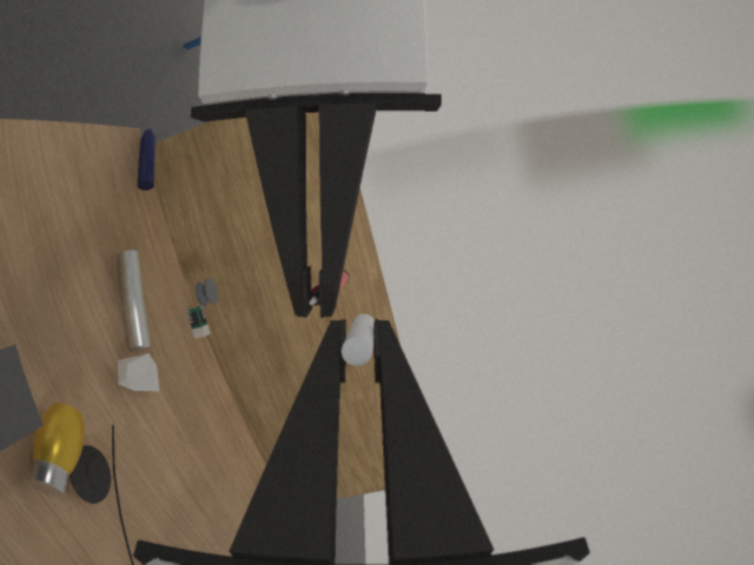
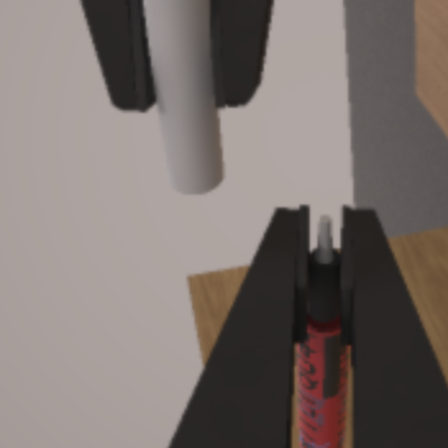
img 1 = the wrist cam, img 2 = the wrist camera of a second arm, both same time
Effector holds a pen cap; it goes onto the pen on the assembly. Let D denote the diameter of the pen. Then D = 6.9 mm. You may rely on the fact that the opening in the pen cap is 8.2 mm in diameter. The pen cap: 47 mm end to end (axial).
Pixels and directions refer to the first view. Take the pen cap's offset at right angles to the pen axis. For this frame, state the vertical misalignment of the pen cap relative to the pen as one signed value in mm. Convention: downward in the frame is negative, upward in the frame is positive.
-10.8 mm
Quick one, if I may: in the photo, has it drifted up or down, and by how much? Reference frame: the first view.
Down, 10.8 mm
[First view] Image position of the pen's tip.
(311, 302)
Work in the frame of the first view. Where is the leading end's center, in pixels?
(363, 325)
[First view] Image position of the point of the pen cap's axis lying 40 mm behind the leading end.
(358, 346)
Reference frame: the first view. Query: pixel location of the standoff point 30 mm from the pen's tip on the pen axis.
(298, 314)
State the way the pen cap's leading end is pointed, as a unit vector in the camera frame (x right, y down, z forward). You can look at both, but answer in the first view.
[0.04, -0.11, 0.99]
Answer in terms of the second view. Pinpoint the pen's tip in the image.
(325, 218)
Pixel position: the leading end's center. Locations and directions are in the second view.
(196, 176)
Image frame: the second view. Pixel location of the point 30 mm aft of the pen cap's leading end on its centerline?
(181, 49)
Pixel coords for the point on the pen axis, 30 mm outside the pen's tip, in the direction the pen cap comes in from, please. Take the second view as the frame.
(327, 89)
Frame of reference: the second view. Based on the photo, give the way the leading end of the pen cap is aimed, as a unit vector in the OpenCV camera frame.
[-0.01, 0.76, 0.65]
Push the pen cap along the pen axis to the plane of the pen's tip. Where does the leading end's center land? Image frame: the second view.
(196, 176)
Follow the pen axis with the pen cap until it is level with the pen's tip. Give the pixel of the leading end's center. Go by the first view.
(363, 325)
